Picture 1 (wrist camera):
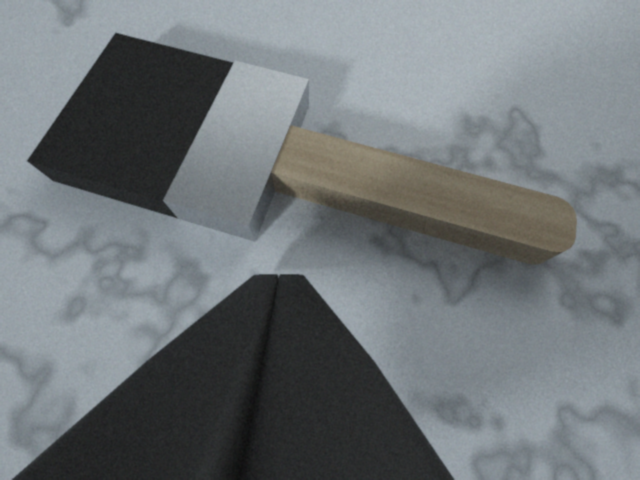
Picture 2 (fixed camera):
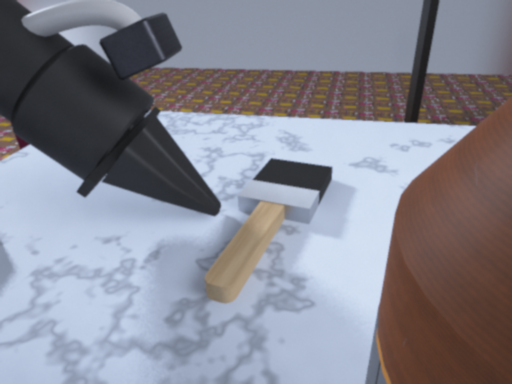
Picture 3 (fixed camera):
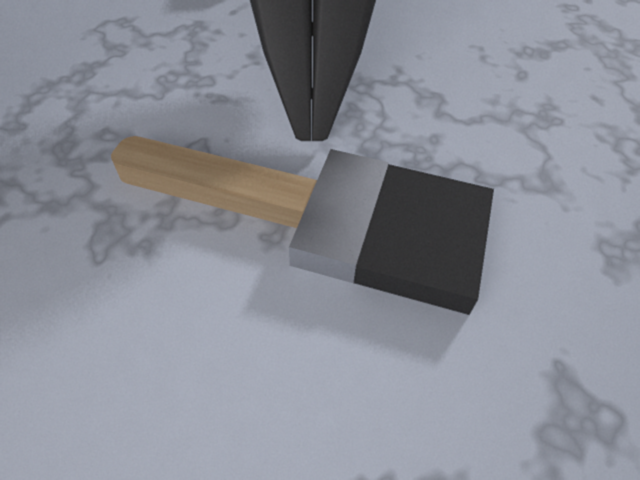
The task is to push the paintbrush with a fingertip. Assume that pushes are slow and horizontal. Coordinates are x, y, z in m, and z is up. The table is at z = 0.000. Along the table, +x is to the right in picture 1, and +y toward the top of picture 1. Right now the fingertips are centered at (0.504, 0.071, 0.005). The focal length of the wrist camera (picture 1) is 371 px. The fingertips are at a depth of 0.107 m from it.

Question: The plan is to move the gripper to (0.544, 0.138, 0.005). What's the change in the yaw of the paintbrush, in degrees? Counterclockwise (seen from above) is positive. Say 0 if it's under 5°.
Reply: 33
